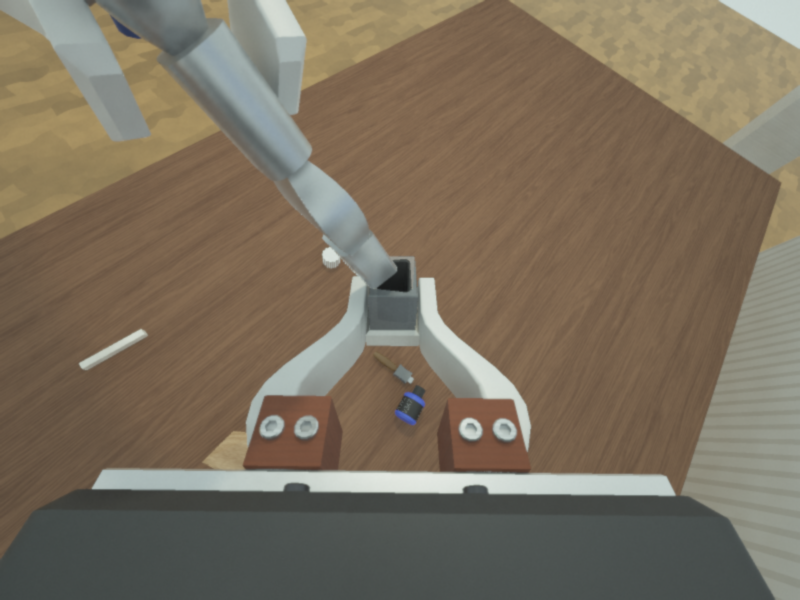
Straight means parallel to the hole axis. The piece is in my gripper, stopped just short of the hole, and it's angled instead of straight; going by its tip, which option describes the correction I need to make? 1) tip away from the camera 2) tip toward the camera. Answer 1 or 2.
2
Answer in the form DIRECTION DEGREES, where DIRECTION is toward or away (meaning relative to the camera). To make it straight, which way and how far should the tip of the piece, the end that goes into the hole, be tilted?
toward 15
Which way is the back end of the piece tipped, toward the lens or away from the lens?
Toward the lens
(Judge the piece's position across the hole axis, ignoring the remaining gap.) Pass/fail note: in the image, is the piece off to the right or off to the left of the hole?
Off to the left
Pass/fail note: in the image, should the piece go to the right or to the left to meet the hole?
To the right
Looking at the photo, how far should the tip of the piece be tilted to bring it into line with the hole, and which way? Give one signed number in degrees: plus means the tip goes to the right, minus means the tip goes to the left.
-24°
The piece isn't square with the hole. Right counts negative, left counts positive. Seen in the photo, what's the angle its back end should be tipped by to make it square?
-24°
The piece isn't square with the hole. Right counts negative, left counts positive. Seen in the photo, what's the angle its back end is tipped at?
24°
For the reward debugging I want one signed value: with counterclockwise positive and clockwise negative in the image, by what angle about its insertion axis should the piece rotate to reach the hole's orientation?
-37°
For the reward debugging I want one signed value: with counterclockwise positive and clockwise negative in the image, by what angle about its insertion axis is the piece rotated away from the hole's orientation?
37°
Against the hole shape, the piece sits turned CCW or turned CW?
CCW
